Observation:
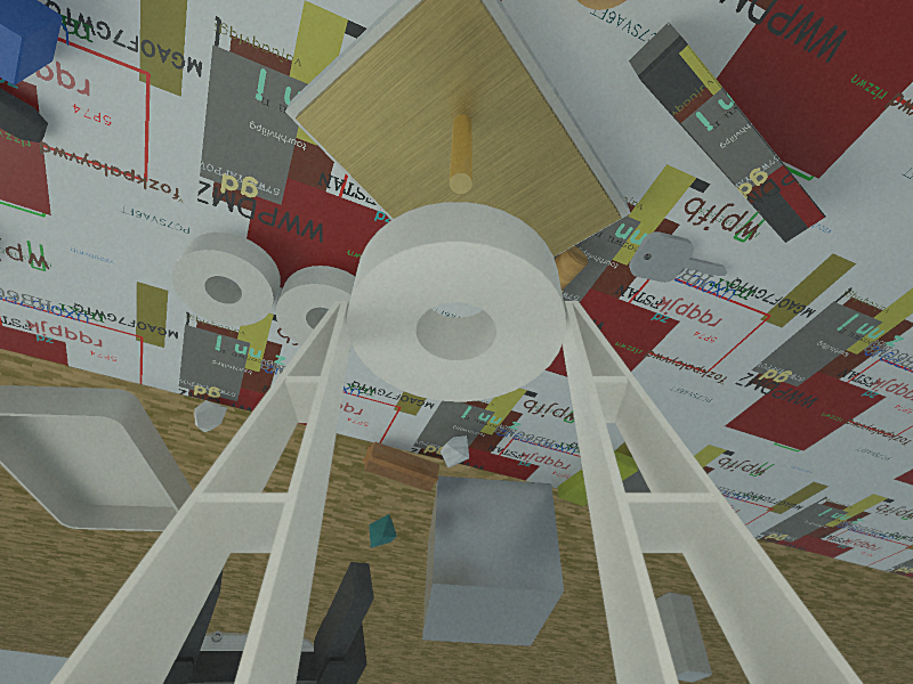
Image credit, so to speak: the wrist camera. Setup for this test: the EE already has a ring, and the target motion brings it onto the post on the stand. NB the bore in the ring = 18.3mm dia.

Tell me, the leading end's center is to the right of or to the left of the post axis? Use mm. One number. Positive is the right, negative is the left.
-0.1

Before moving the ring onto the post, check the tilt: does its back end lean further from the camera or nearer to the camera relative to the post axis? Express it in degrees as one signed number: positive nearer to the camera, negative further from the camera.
0

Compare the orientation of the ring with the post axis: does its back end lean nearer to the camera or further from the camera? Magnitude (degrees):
0°

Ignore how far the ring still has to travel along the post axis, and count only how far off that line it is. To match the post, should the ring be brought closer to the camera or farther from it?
Farther

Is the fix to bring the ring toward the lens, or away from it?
Away from the lens, 4.0 mm.

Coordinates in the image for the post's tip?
(460,183)

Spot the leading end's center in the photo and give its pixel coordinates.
(457,290)

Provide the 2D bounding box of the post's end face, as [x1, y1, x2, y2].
[449, 173, 472, 193]

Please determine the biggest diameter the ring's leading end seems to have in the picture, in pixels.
201 px

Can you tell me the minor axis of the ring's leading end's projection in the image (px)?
157 px

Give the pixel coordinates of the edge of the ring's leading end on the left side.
(357,287)

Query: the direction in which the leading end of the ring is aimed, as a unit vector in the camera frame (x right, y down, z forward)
[0.02, -0.70, 0.71]

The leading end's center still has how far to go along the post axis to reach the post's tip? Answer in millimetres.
60.1 mm

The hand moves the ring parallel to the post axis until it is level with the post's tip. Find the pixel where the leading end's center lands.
(460,172)
